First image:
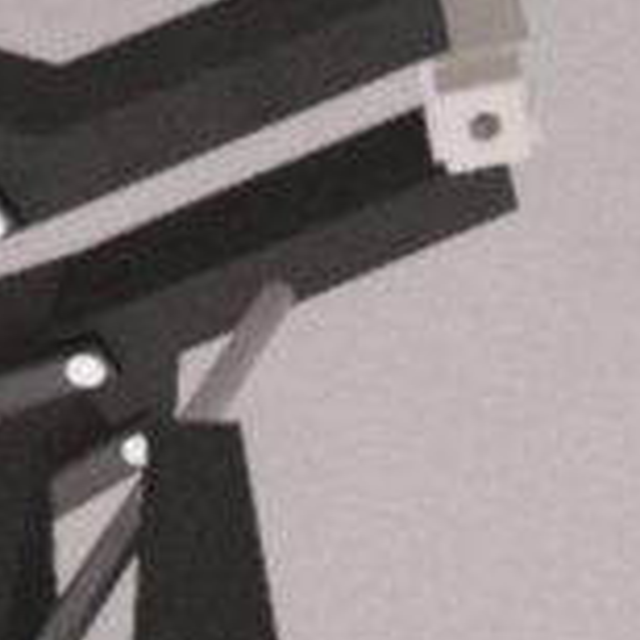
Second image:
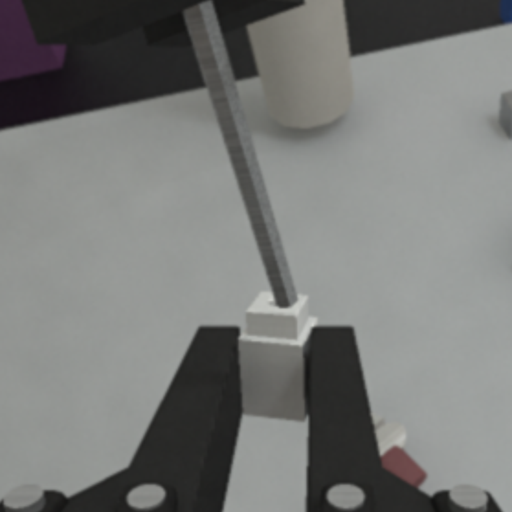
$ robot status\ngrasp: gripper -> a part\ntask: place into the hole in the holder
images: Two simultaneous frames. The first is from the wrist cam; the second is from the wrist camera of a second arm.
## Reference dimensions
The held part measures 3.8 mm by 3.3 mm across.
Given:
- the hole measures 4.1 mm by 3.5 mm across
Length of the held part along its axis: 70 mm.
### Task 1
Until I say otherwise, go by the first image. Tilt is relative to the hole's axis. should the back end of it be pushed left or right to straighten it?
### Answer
right

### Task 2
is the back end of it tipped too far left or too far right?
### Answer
left

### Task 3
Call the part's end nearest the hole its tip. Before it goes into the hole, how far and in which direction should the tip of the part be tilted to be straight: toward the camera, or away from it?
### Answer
6° toward the camera

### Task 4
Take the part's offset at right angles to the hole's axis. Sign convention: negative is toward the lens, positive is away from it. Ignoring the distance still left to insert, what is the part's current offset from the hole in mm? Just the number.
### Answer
12.3

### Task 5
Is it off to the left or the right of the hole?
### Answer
left
